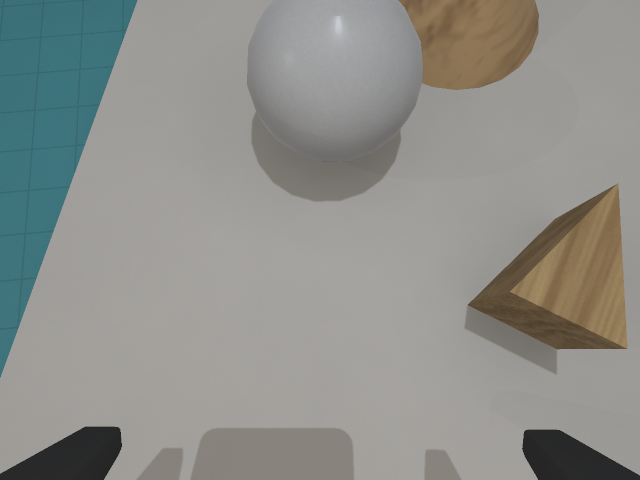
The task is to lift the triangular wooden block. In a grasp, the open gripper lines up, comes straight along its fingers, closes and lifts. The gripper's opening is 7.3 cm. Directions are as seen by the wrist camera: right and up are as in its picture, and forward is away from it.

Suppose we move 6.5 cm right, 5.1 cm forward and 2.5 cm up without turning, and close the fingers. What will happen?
It's held firmly, and lifts cleanly.
